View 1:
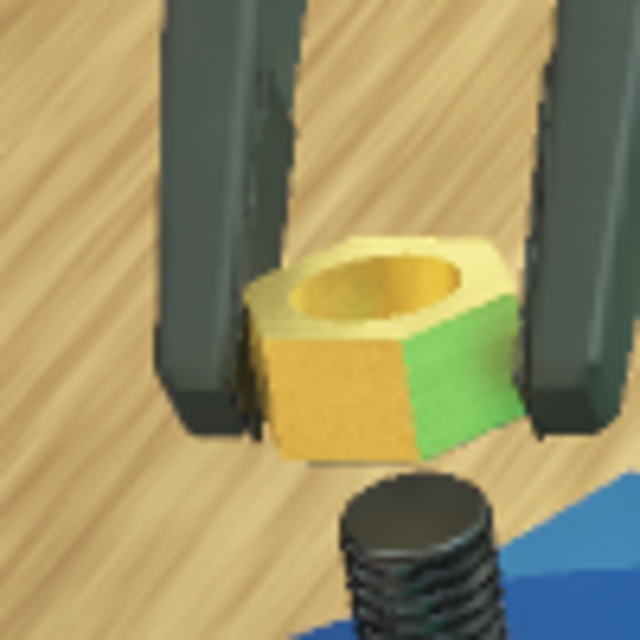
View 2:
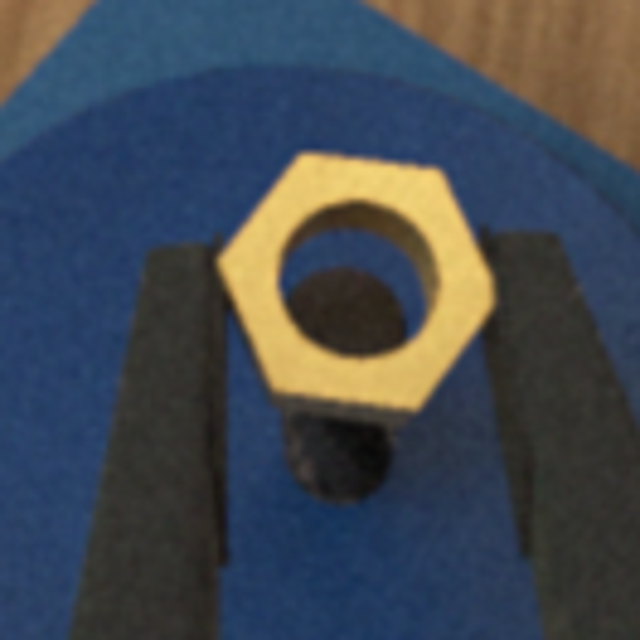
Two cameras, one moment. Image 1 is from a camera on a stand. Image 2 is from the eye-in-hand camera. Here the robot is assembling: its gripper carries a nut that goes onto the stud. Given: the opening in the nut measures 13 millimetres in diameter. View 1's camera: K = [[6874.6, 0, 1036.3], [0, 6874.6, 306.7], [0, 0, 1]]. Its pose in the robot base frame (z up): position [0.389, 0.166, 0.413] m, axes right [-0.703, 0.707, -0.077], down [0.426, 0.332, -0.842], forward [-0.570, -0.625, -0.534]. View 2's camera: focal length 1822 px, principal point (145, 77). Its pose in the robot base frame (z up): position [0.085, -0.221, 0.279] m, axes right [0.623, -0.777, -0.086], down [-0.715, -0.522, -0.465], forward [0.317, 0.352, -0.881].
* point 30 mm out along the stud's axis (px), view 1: (362, 175)
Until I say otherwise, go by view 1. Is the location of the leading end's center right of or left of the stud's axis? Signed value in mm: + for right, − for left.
-0.2
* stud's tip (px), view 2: (341, 326)
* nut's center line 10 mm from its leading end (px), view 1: (377, 290)
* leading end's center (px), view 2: (349, 303)
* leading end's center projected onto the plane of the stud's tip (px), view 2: (348, 337)
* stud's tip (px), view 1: (413, 511)
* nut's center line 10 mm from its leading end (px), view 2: (357, 279)
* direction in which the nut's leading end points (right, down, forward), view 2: [0.04, 0.31, 0.95]
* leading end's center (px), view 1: (396, 412)
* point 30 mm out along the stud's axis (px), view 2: (345, 186)
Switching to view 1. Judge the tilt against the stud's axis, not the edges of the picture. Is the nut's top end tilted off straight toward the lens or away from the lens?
Away from the lens, 9.9 degrees.
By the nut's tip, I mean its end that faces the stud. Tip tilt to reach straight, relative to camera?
9.9° away from the camera.
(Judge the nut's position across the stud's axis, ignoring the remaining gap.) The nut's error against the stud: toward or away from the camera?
Away
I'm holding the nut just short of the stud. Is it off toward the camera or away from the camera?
It's off away from the camera.
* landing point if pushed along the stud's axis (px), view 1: (410, 503)
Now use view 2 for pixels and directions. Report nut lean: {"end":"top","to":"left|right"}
{"end":"top","to":"right"}
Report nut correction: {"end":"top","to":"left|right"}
{"end":"top","to":"left"}
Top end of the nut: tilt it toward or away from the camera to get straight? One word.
away
